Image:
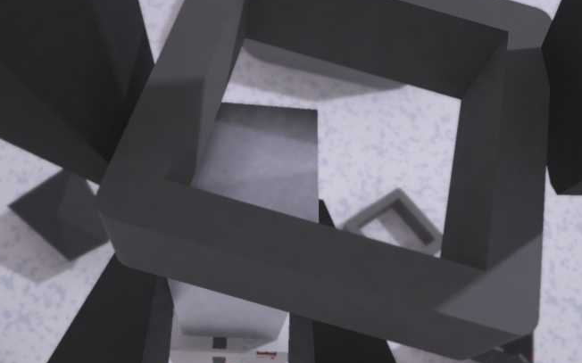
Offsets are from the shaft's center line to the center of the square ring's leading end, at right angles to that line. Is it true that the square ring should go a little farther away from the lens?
No
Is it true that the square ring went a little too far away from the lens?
Yes
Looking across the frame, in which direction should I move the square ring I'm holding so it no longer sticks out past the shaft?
To the left.
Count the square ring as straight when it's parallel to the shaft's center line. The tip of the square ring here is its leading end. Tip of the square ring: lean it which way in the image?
Right
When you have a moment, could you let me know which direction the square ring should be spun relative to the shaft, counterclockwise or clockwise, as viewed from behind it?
Counterclockwise
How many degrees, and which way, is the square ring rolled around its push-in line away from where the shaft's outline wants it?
13° clockwise.
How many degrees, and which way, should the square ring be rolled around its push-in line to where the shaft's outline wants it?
13° counterclockwise.
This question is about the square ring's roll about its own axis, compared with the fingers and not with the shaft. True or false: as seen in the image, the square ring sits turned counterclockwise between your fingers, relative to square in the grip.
False
